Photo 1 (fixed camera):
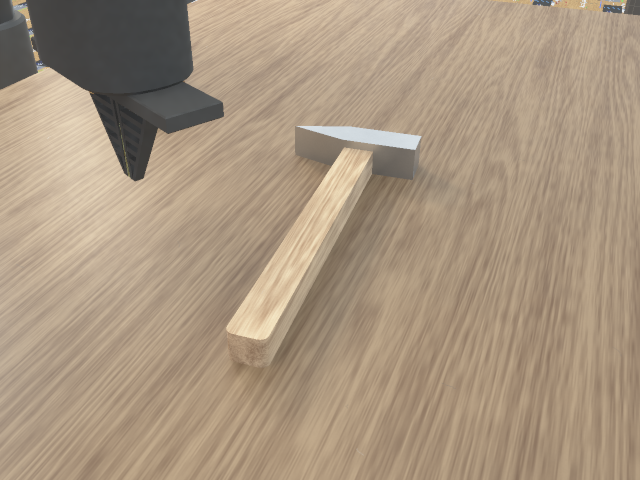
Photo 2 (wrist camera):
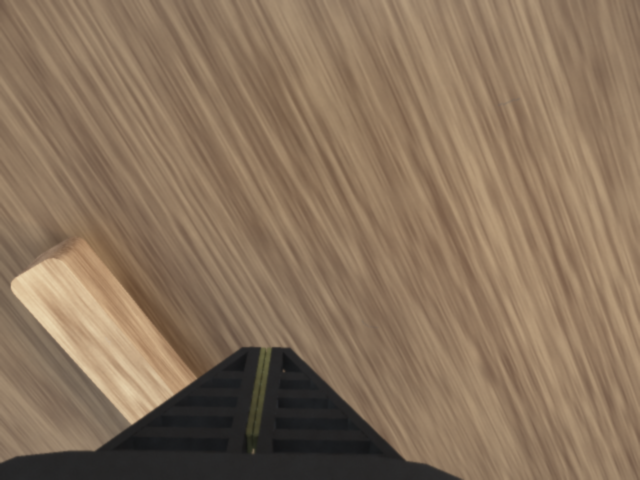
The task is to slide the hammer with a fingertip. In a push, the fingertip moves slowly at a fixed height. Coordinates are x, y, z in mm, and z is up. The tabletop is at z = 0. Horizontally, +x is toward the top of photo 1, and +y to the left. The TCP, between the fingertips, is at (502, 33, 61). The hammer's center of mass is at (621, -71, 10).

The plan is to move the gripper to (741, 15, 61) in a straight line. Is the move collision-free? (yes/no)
yes
